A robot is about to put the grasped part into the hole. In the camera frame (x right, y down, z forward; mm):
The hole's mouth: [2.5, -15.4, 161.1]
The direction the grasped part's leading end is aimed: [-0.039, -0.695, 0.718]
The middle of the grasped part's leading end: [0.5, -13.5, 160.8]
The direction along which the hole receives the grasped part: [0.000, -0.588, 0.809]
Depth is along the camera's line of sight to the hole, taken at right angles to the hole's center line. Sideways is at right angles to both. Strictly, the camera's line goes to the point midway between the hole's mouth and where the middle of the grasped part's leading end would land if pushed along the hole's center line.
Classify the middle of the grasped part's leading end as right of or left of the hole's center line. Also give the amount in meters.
left, 0.002 m

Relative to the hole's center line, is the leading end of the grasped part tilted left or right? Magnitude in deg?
left, 2°

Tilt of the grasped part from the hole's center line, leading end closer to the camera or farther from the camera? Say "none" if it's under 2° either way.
closer

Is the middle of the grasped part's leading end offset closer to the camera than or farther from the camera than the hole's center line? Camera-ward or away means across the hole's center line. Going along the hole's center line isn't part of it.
farther
